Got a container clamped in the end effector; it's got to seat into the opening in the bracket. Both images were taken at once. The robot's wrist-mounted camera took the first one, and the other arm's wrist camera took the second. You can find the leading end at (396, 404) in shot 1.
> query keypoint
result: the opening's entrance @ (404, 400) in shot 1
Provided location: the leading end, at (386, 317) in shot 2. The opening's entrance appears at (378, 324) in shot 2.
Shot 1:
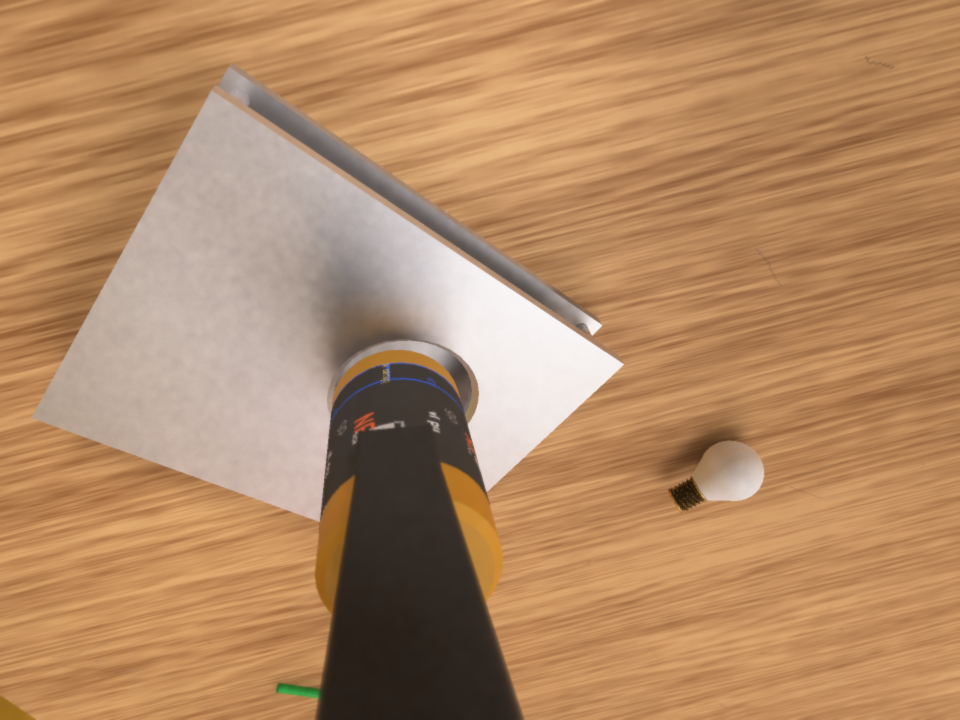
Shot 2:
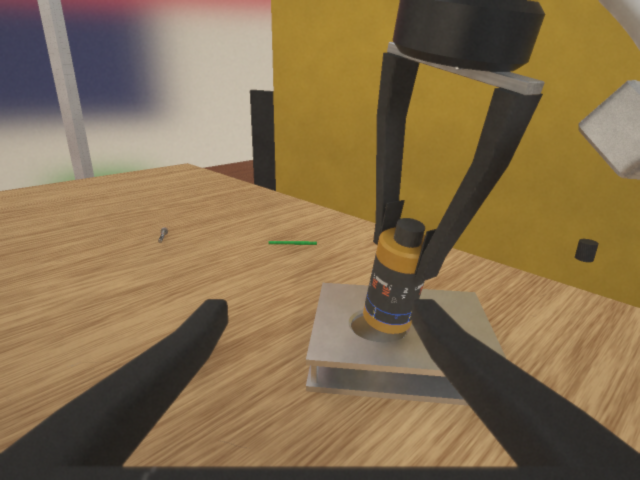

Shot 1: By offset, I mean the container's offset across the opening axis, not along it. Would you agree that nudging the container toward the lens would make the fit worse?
Yes
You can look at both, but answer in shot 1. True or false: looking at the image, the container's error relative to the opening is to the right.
False
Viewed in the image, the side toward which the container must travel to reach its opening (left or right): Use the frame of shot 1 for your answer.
Right
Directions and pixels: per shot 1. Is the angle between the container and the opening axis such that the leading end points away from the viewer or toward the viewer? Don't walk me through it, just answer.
Away
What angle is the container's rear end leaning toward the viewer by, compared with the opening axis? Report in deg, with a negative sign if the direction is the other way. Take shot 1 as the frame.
11.5
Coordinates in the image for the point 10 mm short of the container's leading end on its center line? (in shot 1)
(398, 421)
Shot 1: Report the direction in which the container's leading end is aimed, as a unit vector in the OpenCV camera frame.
[-0.15, -0.42, 0.89]
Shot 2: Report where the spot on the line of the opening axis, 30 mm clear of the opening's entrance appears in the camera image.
(381, 289)
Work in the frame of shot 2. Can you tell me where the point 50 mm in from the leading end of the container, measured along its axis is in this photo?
(400, 264)
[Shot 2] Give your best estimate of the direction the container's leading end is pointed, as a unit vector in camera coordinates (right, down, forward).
[-0.11, 0.84, 0.53]
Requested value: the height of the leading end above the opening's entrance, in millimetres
7.9 mm
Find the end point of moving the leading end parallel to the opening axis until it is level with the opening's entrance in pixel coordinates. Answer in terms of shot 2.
(386, 326)
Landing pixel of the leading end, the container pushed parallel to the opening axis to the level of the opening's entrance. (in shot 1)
(395, 387)
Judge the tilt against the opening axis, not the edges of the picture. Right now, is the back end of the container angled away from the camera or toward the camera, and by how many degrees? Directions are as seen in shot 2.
Toward the camera, 8.9 degrees
